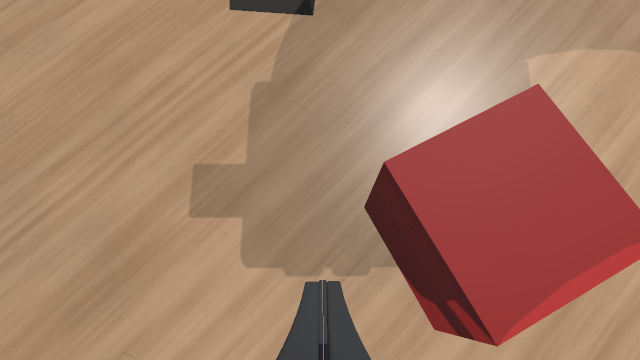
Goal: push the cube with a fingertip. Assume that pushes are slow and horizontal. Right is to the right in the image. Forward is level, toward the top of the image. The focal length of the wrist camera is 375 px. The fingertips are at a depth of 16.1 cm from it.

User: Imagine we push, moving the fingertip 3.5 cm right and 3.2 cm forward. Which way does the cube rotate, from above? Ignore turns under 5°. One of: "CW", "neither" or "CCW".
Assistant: CW
